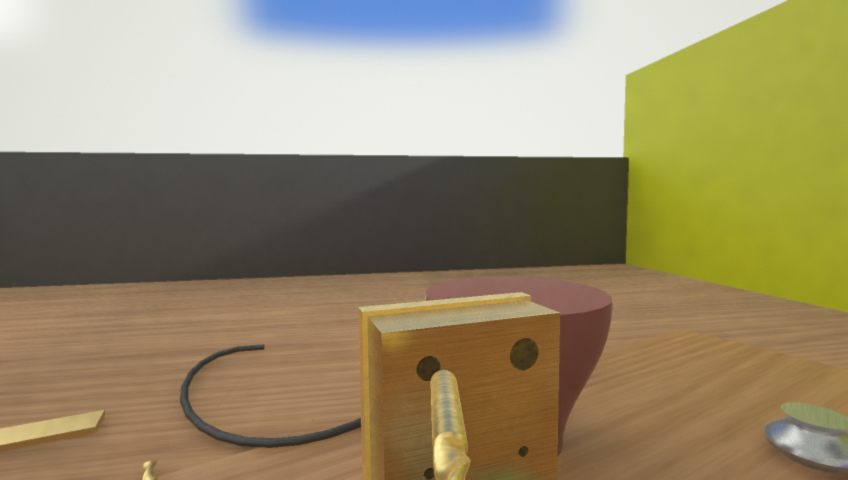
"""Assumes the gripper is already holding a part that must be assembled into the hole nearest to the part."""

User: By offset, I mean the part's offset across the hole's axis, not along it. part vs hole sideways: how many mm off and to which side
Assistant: 1.6 mm, left
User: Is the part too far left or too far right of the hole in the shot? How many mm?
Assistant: Left, 1.6 mm
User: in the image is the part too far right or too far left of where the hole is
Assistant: too far left
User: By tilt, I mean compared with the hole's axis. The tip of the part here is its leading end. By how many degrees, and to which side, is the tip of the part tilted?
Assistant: 20° to the right
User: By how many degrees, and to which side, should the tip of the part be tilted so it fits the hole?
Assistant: 20° to the left
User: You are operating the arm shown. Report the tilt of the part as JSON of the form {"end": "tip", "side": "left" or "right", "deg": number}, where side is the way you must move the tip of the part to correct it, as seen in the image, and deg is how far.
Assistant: {"end": "tip", "side": "left", "deg": 20}
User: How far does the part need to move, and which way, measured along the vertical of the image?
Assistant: 2.5 mm toward the bottom
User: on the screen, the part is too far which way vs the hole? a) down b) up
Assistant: b
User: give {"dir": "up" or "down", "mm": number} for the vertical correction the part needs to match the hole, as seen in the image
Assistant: {"dir": "down", "mm": 2.5}
